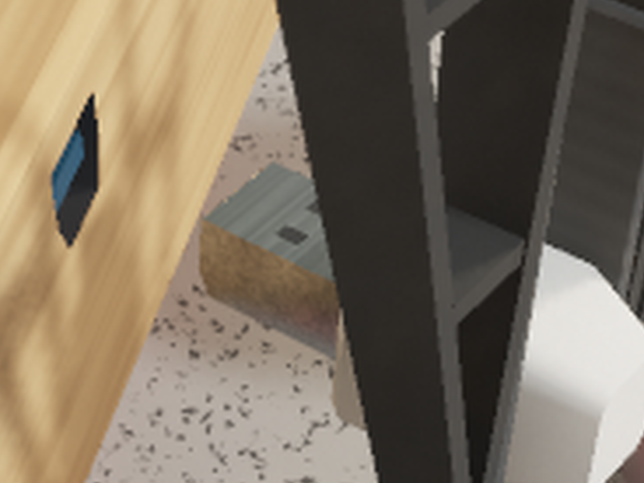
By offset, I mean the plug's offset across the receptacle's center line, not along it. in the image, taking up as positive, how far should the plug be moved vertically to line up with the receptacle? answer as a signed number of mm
+2.0 mm
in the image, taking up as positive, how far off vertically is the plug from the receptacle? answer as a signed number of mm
-2.0 mm
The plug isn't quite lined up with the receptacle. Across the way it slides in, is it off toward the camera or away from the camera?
away
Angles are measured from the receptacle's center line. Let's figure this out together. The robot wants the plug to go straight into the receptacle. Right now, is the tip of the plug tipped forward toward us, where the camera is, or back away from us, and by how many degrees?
Back away from us, 12.8 degrees.
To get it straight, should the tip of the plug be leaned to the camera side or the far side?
Lean it 12.8° to the camera side.
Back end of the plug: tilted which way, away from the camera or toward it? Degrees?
Toward the camera, 12.8°
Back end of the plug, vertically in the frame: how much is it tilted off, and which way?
15.0°, down
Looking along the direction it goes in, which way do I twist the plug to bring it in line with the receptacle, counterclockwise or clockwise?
Twist it 8.8° counterclockwise.
